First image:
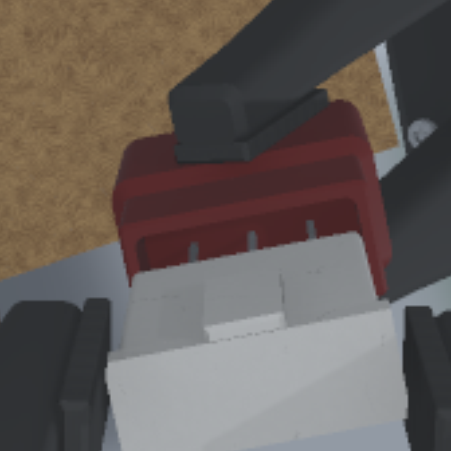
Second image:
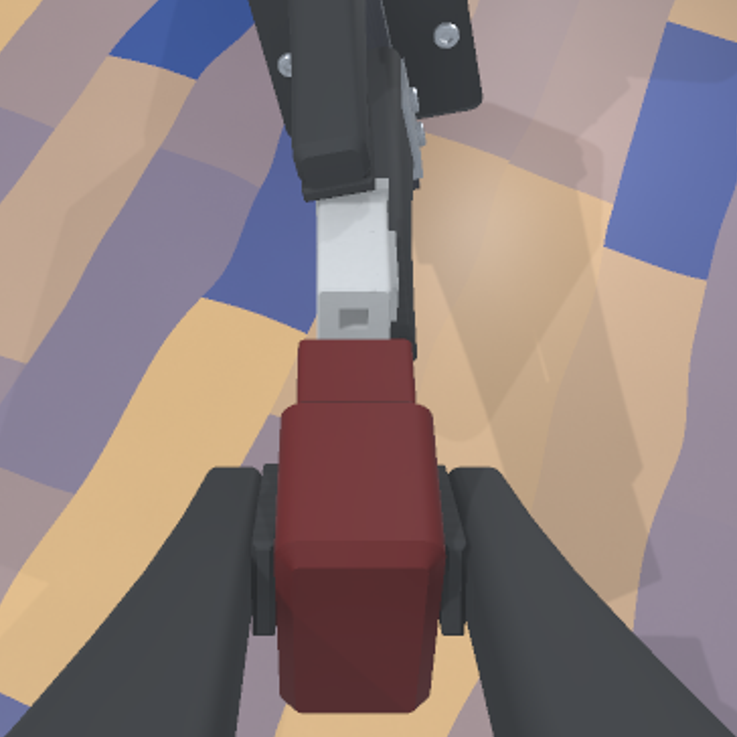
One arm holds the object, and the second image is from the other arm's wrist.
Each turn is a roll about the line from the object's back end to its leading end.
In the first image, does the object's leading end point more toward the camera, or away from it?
away
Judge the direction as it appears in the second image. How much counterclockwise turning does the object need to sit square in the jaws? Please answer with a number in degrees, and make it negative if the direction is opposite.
13
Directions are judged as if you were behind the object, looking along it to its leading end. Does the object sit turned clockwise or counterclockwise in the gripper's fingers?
counterclockwise
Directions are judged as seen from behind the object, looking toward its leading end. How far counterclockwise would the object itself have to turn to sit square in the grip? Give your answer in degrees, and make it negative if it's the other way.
-13
